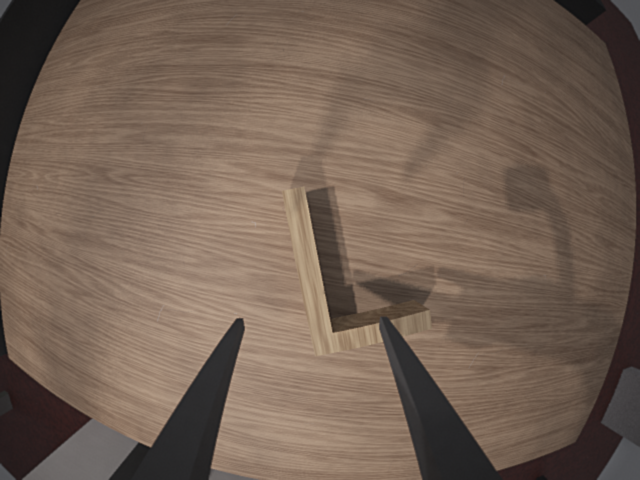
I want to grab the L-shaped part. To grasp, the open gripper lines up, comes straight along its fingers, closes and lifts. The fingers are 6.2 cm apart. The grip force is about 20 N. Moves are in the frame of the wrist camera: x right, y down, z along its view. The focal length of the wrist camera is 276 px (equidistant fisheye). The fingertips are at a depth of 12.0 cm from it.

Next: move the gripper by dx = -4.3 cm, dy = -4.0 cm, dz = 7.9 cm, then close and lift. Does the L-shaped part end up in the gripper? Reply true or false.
false

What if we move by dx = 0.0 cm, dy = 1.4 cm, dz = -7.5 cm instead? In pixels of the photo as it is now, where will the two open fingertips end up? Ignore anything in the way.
[174, 458] and [436, 458]

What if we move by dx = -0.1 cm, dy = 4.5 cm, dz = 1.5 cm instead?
[254, 389] and [366, 388]

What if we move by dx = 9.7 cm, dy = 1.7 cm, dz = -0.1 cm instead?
[446, 351] and [533, 333]
